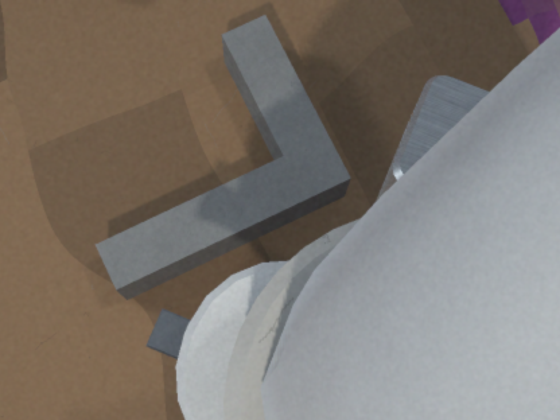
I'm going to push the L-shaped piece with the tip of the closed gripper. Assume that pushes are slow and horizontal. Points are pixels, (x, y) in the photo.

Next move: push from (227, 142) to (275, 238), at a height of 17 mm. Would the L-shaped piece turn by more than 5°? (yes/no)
no
